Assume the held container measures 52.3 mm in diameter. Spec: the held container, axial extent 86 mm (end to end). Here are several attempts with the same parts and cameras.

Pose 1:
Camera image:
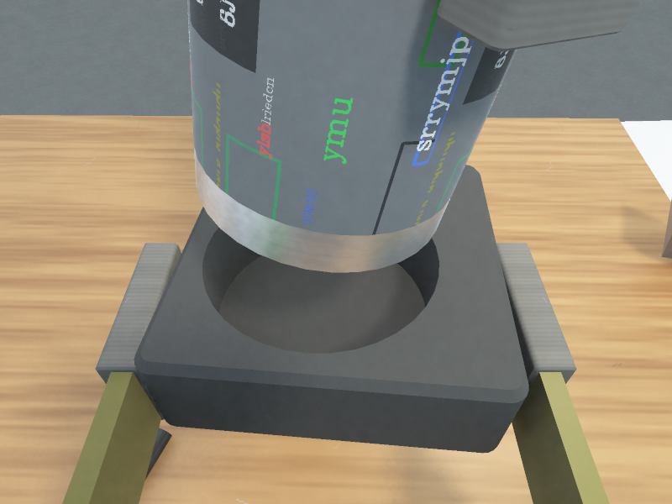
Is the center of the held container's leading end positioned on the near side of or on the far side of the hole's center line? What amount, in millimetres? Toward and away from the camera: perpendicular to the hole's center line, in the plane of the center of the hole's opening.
near side, 3.6 mm
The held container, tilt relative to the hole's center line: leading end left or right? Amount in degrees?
left, 10°
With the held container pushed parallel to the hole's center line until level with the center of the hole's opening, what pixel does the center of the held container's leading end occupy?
x=322, y=263
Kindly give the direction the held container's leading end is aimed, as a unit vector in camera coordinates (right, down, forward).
[-0.17, 0.70, 0.70]

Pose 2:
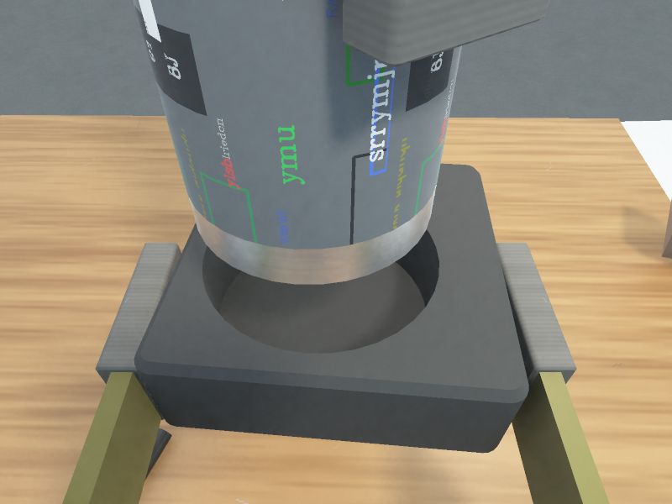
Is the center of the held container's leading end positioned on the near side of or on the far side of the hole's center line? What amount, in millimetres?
near side, 2.2 mm
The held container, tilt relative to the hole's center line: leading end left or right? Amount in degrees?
0°
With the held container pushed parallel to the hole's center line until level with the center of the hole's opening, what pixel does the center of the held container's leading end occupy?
x=316, y=260
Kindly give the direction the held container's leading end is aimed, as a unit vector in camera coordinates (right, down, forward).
[0.00, 0.71, 0.70]

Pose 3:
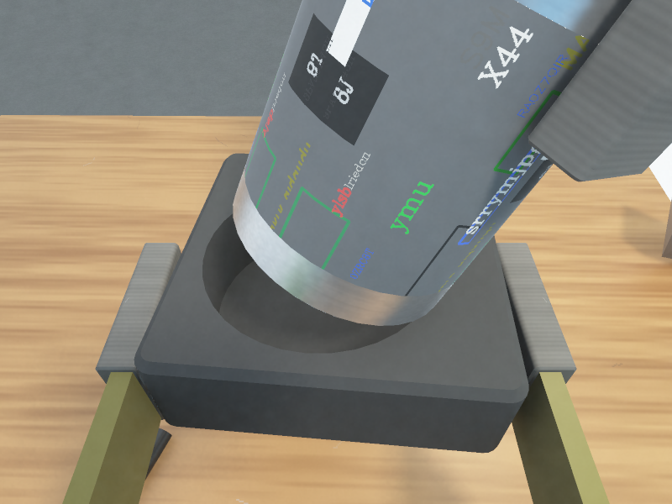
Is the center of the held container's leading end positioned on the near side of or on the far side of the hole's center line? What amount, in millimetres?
near side, 5.7 mm
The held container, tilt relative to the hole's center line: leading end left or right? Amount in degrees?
left, 23°
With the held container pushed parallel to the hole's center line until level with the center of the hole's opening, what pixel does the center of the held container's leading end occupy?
x=340, y=269
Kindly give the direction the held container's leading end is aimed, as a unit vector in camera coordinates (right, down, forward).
[-0.40, 0.70, 0.60]

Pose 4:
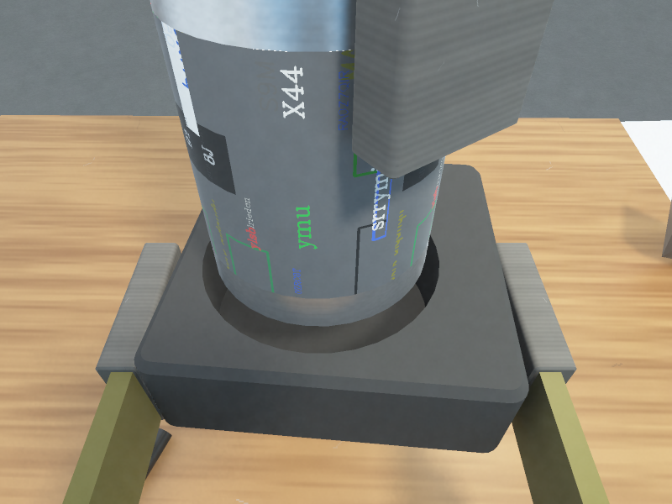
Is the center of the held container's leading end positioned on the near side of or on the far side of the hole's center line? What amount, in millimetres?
0.0 mm
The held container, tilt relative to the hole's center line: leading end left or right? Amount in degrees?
0°
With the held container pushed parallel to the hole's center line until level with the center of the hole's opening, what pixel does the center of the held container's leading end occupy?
x=321, y=253
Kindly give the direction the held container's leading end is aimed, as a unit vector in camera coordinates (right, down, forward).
[0.00, 0.71, 0.70]
